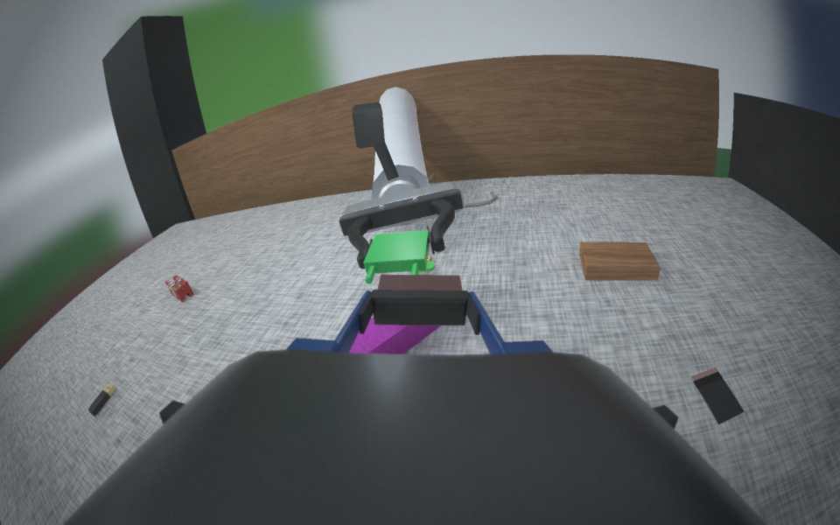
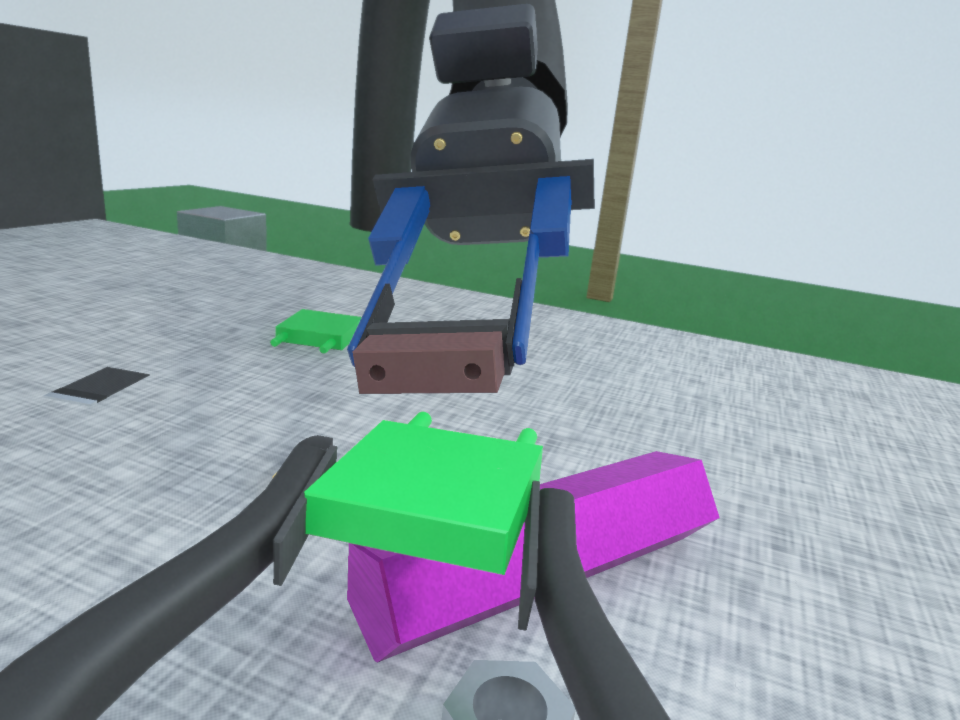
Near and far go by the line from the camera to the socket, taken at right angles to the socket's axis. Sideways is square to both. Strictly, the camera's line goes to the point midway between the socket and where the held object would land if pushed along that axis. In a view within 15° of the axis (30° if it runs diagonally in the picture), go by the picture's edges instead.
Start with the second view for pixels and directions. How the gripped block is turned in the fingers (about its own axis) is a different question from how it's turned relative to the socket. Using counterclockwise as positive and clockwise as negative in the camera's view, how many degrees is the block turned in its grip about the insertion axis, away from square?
+5°

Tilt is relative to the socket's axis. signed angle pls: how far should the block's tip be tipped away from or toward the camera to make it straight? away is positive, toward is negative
-2°

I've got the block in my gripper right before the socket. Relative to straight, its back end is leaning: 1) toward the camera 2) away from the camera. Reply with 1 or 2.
1

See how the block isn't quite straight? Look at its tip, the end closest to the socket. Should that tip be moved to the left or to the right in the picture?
Left

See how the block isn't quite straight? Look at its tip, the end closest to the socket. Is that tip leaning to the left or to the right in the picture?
Right

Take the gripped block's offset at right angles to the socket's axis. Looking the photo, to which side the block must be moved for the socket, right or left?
Left

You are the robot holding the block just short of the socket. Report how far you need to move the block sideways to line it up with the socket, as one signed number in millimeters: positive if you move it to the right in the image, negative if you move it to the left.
-20 mm

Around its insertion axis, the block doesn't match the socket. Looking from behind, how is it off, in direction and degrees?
Clockwise by 8°

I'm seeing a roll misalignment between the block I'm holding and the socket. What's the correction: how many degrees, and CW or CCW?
8° CCW
